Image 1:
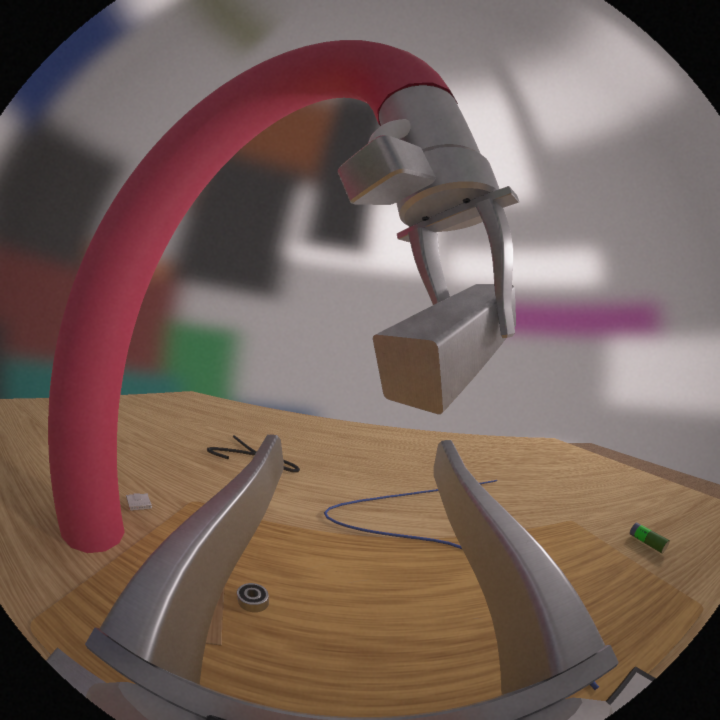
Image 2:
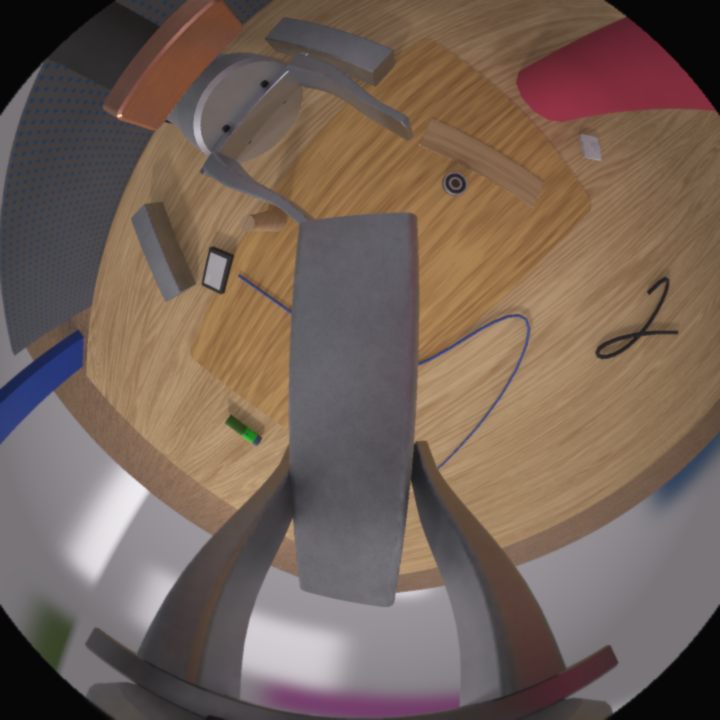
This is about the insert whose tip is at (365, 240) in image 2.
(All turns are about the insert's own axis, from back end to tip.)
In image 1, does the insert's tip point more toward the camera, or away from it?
Toward
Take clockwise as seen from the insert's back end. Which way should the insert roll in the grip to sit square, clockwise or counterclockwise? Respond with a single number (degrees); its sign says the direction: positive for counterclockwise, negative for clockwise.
-12
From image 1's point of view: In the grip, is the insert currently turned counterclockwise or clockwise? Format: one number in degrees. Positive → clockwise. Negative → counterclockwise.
12
